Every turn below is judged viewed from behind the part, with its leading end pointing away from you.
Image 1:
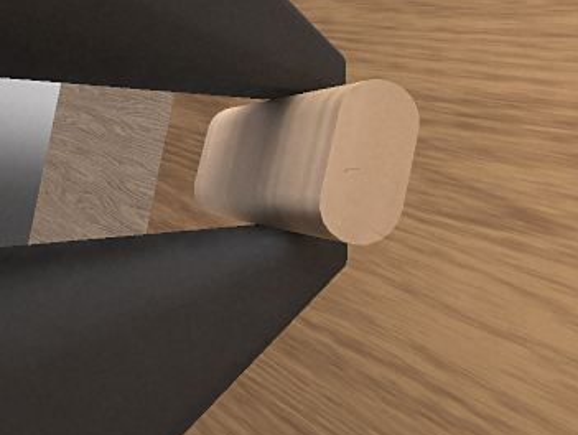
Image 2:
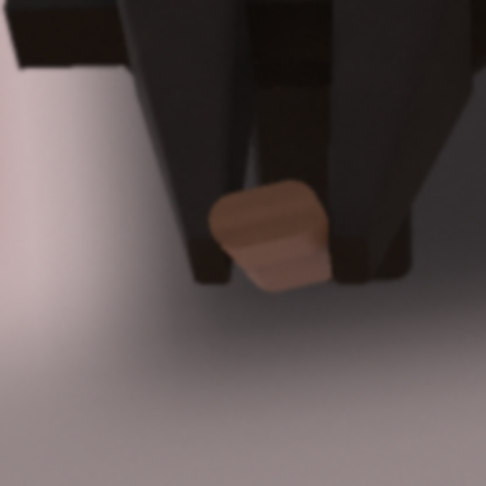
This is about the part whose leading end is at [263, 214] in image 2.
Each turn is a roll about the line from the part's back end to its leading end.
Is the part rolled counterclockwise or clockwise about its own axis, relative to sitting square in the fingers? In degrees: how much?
clockwise, 13°
